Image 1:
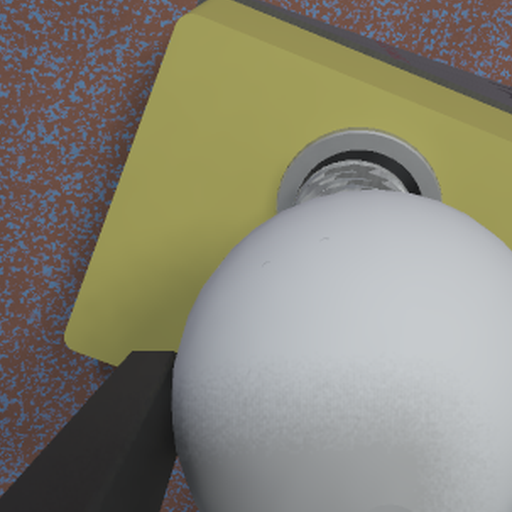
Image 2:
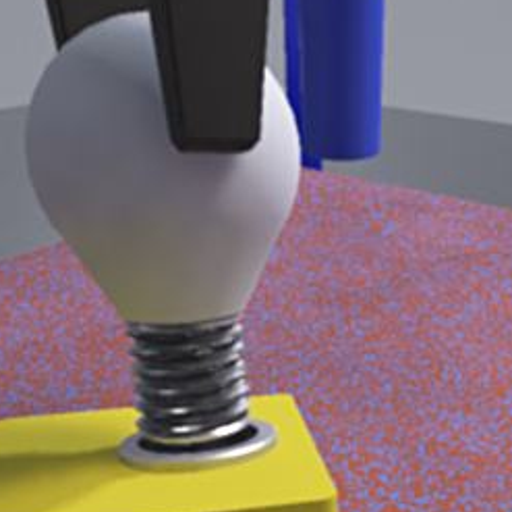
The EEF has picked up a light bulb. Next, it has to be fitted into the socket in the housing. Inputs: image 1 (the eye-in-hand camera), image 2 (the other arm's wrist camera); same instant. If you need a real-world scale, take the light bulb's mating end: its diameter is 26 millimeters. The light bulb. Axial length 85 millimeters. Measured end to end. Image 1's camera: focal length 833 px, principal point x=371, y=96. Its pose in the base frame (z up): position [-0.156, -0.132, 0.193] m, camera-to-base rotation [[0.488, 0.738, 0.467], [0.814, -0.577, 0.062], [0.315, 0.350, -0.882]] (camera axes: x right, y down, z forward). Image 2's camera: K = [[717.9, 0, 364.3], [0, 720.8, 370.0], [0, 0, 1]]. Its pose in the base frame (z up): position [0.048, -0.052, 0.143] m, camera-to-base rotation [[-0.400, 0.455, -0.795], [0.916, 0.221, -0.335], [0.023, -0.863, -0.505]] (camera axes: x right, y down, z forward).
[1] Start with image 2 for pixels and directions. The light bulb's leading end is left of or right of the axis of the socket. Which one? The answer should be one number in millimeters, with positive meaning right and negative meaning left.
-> -1

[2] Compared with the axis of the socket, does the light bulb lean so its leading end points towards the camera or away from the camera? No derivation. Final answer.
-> Away

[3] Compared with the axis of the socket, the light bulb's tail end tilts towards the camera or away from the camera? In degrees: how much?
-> 4° towards

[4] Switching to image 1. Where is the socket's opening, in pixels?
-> x=359, y=211

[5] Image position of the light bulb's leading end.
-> x=353, y=216

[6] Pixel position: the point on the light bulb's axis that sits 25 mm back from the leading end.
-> x=359, y=273

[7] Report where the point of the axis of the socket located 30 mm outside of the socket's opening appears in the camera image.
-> x=357, y=276

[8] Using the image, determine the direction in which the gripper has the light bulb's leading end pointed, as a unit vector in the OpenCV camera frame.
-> [-0.06, -0.26, 0.96]

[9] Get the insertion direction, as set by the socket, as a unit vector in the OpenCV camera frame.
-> [0.00, -0.24, 0.97]

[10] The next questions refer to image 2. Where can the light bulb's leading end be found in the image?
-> x=195, y=425

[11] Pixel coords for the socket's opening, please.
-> x=199, y=436

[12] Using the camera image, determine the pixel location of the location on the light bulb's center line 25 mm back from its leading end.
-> x=184, y=316

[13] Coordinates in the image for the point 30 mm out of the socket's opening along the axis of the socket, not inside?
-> x=186, y=302

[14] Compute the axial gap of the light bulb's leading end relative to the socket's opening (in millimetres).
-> 2

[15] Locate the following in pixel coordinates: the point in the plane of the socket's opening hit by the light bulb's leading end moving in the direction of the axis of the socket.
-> x=196, y=435

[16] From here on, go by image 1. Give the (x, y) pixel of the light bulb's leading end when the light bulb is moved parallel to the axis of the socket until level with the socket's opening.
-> x=353, y=212
